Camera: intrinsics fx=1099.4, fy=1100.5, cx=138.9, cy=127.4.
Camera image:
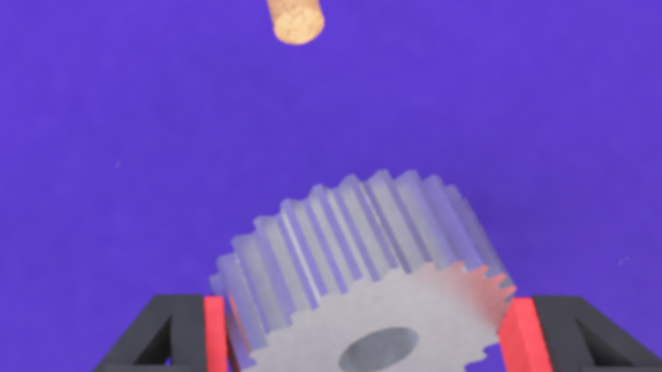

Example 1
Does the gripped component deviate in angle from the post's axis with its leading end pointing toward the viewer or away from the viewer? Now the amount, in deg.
2.9° toward
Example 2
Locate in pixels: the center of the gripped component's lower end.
(339, 261)
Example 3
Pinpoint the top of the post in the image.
(301, 33)
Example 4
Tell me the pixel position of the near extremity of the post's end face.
(299, 24)
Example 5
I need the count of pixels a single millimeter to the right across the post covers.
7.7
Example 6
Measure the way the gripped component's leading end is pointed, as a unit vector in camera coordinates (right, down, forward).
[-0.24, -0.72, 0.65]
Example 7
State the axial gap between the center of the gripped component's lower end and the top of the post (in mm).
35.5
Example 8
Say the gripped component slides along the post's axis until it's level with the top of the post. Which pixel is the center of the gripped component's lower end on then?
(283, 43)
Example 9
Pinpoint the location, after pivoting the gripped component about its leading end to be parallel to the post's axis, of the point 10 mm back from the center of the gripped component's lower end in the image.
(358, 338)
